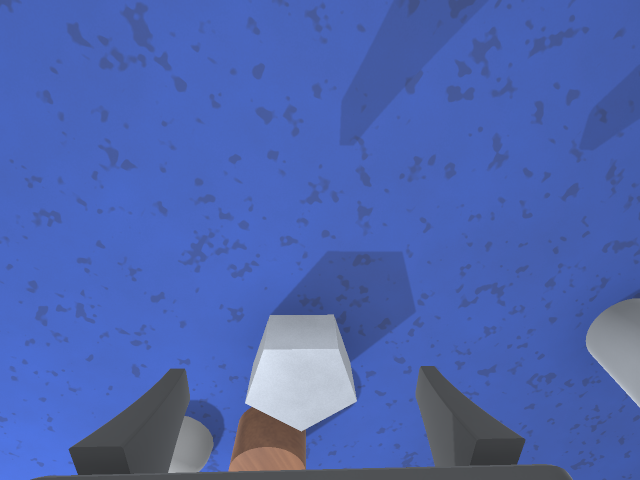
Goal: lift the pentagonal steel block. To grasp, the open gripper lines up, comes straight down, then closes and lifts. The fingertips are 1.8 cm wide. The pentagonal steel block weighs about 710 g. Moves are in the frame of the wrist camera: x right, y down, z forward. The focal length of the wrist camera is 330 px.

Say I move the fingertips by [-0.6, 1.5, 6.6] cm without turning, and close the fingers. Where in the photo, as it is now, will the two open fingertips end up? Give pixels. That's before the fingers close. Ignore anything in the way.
[220, 361] and [377, 360]

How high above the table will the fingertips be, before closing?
1.0 cm

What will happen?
It's held firmly, and lifts cleanly.
